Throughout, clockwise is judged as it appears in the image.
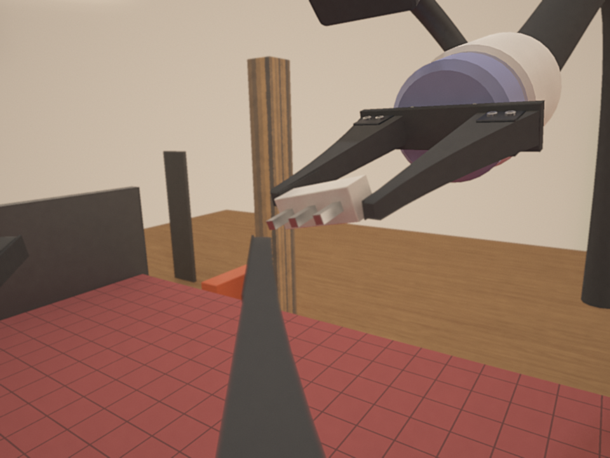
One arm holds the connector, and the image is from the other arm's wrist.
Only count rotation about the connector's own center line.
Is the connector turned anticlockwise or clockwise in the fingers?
anticlockwise

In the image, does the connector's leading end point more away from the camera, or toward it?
toward

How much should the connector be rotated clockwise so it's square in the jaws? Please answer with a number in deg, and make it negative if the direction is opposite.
13
